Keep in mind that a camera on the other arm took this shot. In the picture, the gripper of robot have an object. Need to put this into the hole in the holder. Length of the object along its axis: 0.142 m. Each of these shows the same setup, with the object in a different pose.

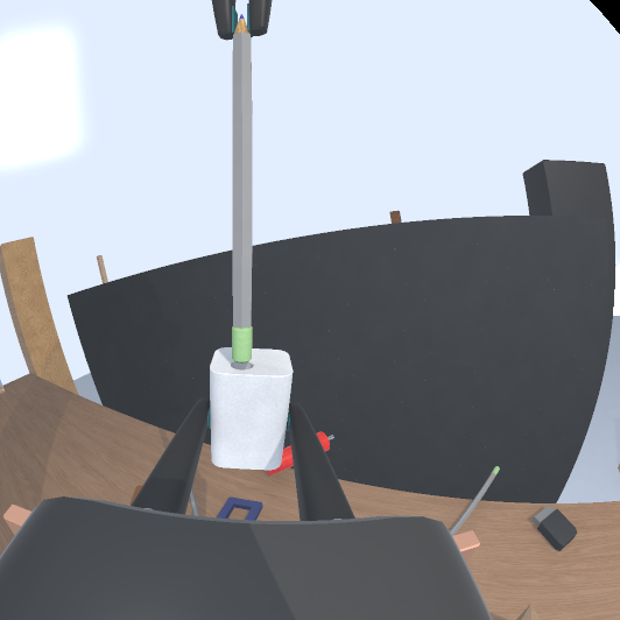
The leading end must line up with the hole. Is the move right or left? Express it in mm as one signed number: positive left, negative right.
0
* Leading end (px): (241, 360)
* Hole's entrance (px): (241, 364)
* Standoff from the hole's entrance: 2 mm

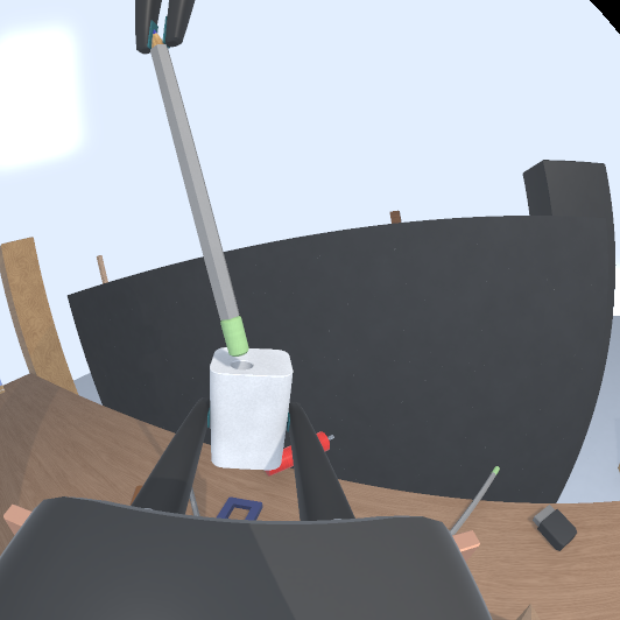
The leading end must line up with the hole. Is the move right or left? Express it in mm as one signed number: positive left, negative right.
-1
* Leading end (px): (239, 353)
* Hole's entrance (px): (241, 364)
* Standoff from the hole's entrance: 6 mm

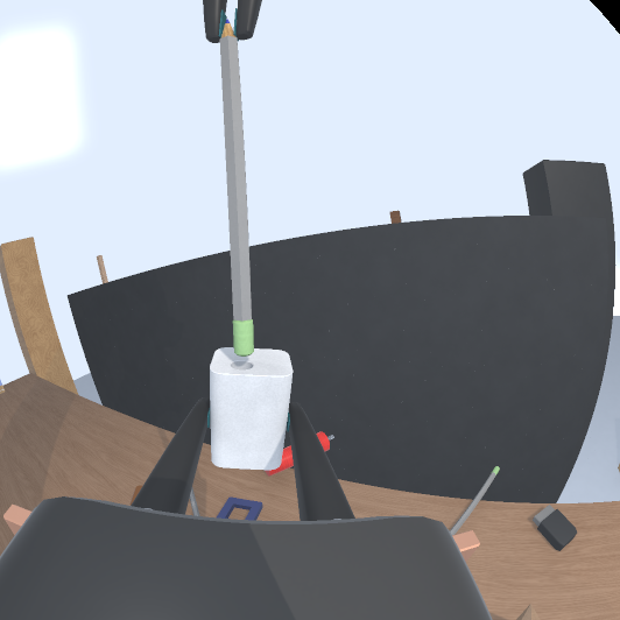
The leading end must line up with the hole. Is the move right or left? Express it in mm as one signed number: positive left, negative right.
1
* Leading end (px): (244, 353)
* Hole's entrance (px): (241, 364)
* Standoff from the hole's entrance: 4 mm

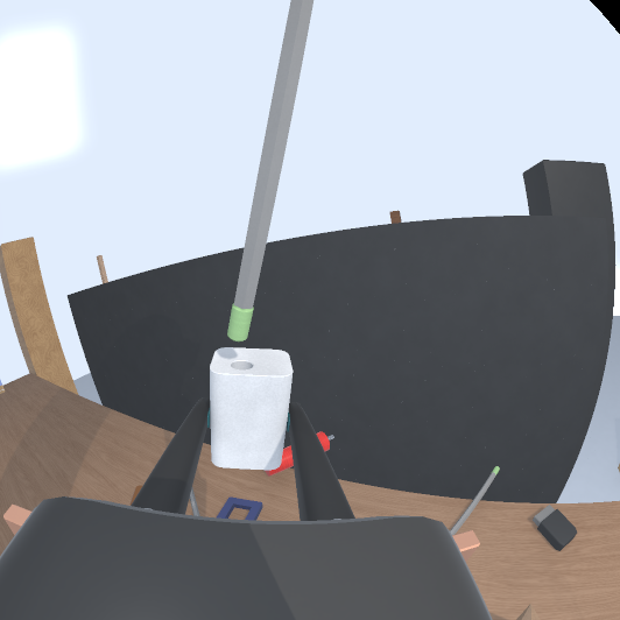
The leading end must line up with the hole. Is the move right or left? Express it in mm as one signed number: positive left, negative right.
-2
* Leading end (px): (236, 337)
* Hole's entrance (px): (241, 364)
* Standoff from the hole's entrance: 11 mm

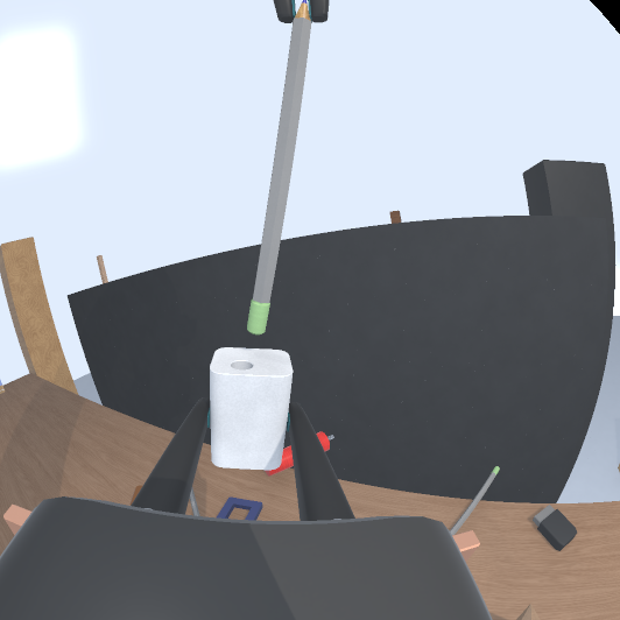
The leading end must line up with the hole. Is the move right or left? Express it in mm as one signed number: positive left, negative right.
5
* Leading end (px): (255, 331)
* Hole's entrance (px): (241, 364)
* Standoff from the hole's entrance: 10 mm

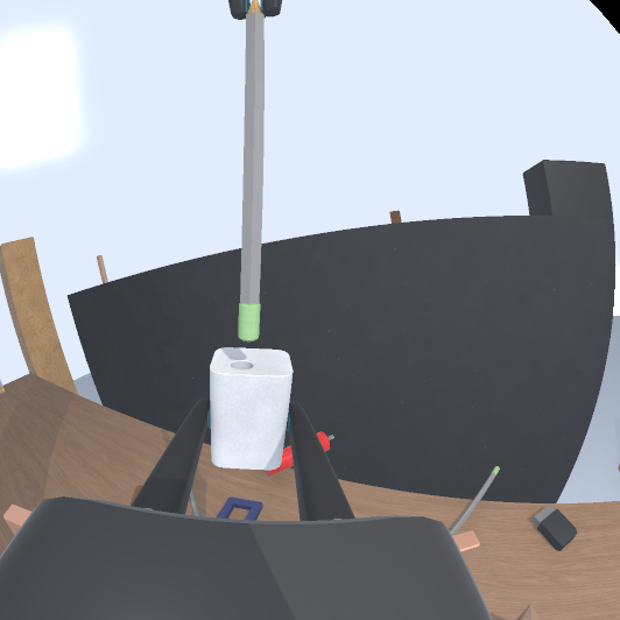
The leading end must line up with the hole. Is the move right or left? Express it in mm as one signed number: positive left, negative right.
2
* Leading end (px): (248, 339)
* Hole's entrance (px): (241, 364)
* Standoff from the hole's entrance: 11 mm

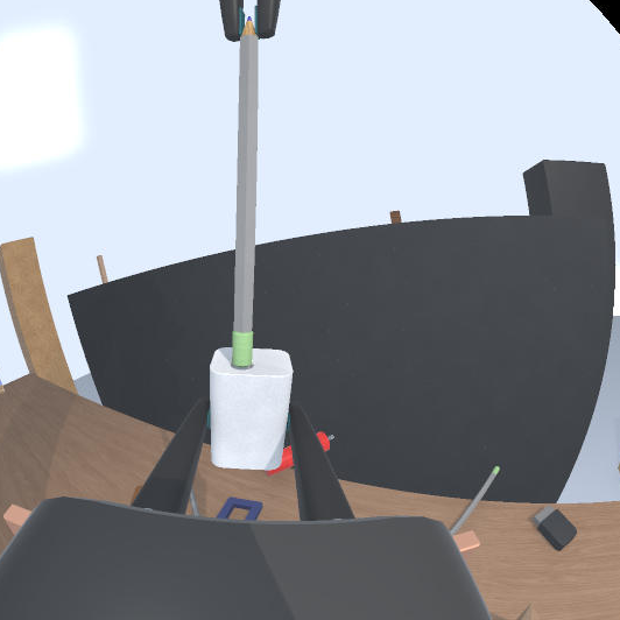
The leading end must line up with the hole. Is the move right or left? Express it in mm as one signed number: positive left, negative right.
0
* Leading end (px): (241, 364)
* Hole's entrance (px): (241, 364)
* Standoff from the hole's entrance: 0 mm

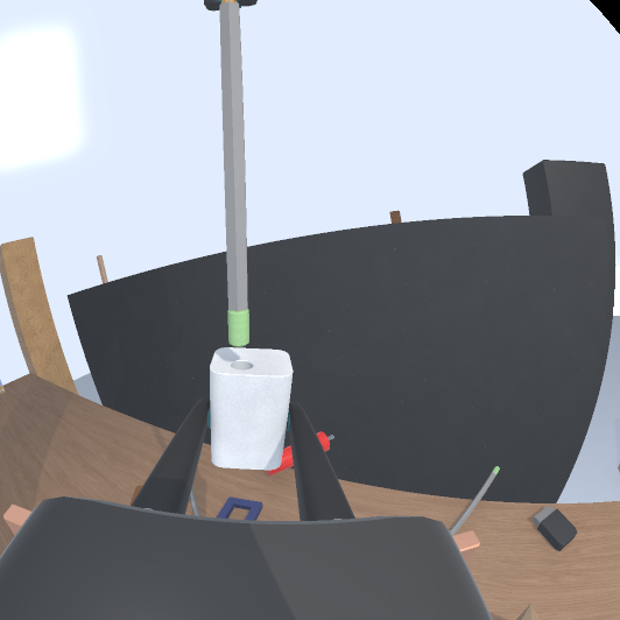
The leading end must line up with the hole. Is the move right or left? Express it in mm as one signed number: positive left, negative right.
-1
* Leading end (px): (239, 343)
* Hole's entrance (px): (241, 364)
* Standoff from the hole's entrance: 9 mm
